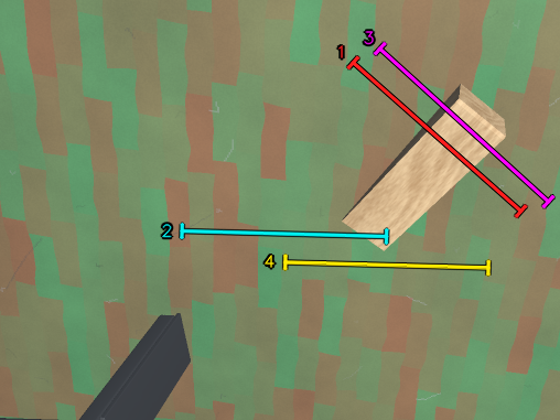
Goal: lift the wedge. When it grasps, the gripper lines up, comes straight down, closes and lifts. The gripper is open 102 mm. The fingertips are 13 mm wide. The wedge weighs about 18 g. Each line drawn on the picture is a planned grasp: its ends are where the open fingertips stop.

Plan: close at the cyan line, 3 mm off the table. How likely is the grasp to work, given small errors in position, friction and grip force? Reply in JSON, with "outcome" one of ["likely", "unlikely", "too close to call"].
{"outcome": "unlikely"}
